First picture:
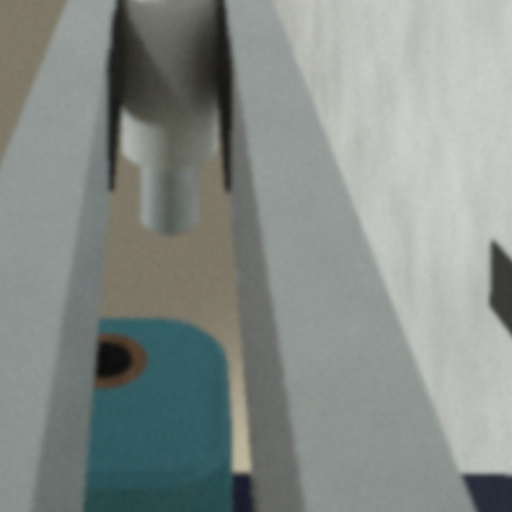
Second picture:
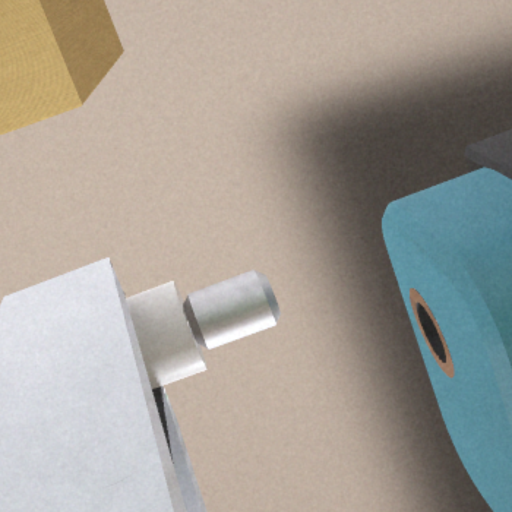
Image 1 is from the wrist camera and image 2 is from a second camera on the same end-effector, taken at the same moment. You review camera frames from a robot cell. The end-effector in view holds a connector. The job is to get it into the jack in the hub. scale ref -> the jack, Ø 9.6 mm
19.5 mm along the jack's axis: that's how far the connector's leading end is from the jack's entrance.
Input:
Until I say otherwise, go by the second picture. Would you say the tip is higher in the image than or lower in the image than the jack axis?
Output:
higher

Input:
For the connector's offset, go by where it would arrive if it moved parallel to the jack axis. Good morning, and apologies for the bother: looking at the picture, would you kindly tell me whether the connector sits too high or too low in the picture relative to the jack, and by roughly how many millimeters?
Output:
Too high, by 13 mm

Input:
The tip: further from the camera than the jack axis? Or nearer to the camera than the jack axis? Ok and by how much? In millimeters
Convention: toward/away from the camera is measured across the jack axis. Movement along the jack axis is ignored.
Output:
further, 3 mm

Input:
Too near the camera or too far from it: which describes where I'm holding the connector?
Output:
Too far from it.
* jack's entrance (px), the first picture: (103, 360)
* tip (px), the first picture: (169, 225)
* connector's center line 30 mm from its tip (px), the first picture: (170, 54)
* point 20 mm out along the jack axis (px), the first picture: (101, 251)
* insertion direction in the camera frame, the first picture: [0.00, 0.95, 0.32]
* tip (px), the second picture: (273, 294)
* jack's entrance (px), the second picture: (431, 332)
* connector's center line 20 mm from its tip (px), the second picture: (155, 337)
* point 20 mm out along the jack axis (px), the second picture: (304, 377)
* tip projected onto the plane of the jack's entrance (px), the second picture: (390, 250)
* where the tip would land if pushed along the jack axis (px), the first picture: (169, 327)

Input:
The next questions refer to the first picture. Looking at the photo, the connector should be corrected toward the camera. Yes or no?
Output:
Yes

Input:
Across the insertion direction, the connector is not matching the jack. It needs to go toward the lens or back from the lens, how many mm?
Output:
Toward the lens, 8 mm.
